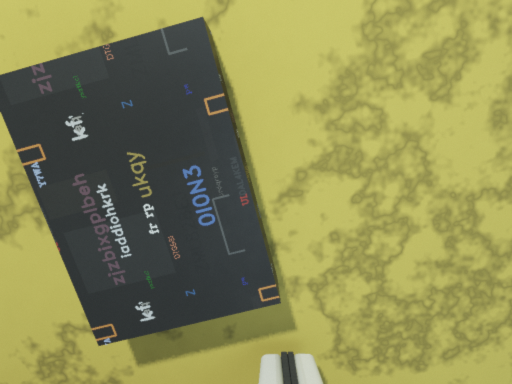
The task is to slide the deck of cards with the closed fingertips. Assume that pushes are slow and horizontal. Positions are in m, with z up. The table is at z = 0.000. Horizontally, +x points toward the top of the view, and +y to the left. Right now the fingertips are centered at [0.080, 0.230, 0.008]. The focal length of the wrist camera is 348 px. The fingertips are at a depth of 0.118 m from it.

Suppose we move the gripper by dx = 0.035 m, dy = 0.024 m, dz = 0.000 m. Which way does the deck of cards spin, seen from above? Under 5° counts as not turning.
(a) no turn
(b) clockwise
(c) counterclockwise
a
